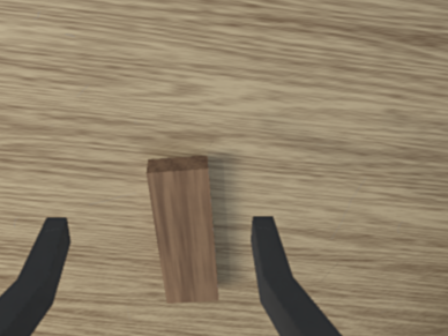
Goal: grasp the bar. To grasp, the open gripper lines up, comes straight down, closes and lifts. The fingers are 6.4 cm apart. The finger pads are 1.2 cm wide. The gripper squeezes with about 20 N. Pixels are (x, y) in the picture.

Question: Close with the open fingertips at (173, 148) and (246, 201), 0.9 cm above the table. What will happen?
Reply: It slips out as the fingers close.
